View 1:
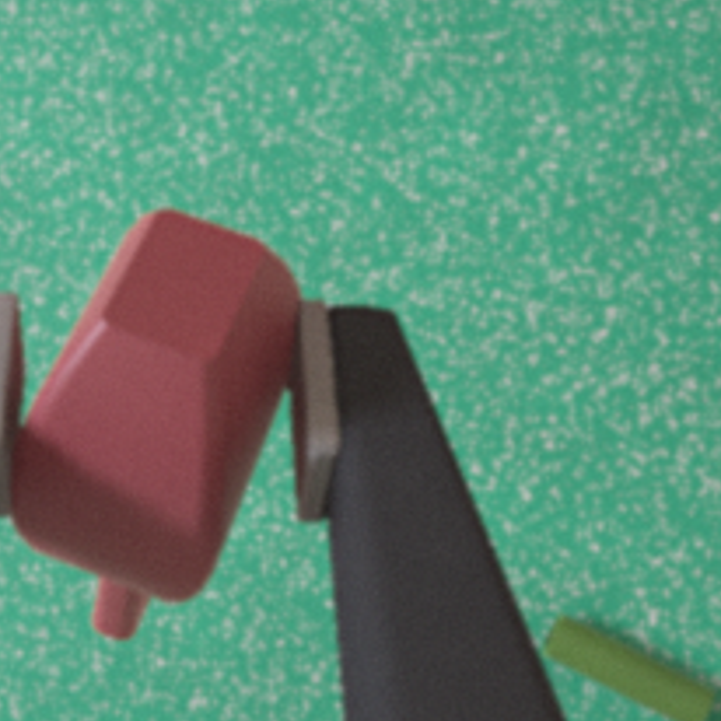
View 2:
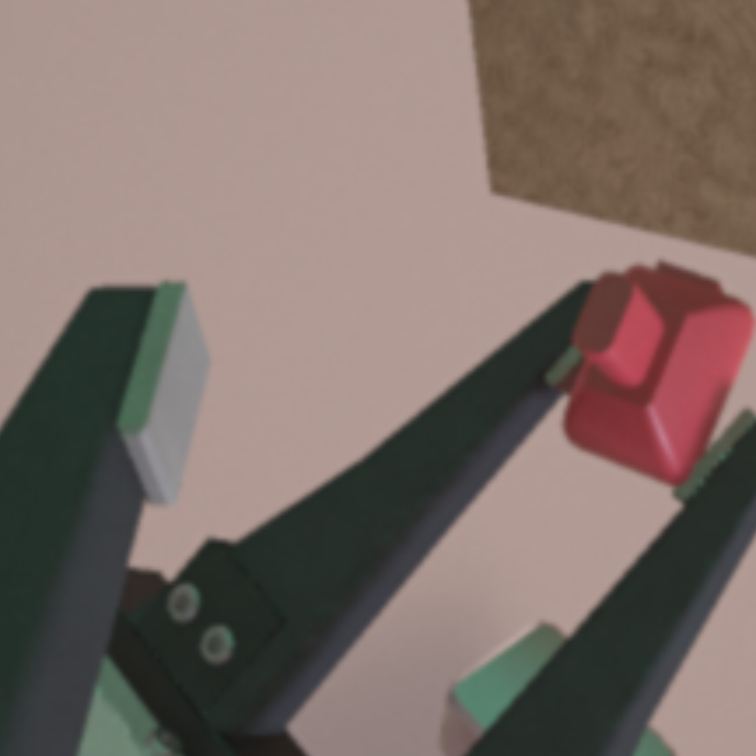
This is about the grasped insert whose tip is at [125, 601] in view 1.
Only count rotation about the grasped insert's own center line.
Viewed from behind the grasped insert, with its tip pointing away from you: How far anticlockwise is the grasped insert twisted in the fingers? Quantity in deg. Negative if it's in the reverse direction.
-20
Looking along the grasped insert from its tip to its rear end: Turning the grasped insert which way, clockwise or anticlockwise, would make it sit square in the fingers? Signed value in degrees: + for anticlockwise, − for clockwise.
-20
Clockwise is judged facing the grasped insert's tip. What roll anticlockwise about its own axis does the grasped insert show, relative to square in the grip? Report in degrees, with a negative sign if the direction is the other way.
+20
